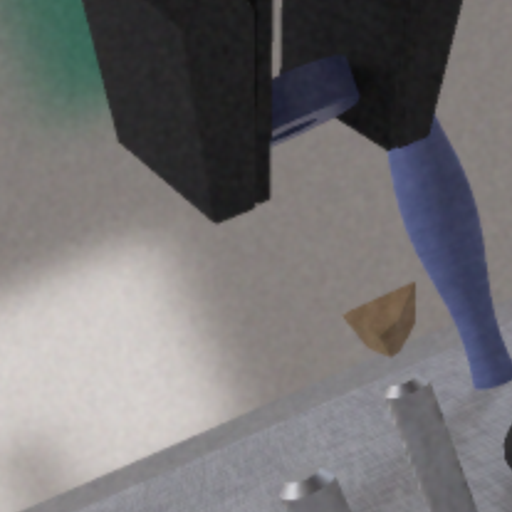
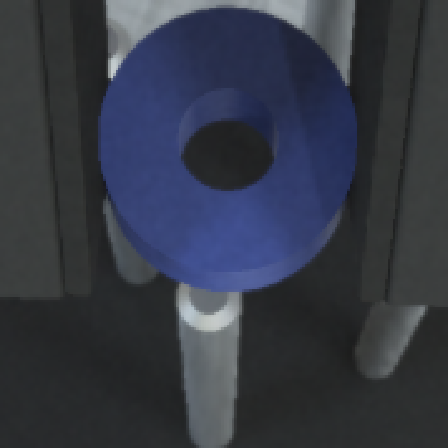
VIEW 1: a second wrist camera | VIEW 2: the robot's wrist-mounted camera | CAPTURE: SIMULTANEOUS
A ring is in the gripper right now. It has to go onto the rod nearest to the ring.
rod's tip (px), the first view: (403, 379)
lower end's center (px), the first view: (290, 131)
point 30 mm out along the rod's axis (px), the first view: (315, 146)
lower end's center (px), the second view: (227, 168)
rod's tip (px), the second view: (208, 294)
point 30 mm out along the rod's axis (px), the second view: (206, 162)
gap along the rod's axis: 32.6 mm
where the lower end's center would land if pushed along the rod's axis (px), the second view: (224, 310)
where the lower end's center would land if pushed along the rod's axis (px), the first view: (387, 384)

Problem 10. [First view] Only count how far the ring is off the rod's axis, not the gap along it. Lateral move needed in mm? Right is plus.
2.1 mm

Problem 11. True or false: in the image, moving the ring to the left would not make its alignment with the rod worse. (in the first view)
False

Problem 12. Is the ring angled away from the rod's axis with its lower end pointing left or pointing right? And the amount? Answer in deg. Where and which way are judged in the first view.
0°
